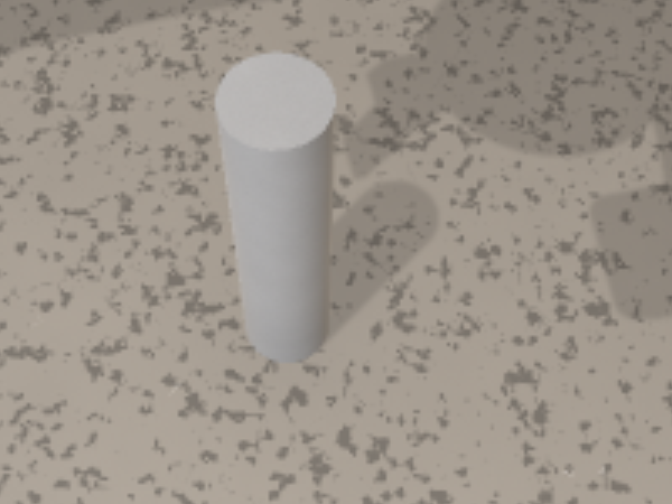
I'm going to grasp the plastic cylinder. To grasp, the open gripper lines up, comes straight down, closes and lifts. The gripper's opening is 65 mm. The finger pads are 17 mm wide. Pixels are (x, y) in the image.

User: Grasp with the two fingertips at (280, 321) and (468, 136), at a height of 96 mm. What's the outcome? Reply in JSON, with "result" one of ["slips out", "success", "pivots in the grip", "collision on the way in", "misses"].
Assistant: {"result": "misses"}
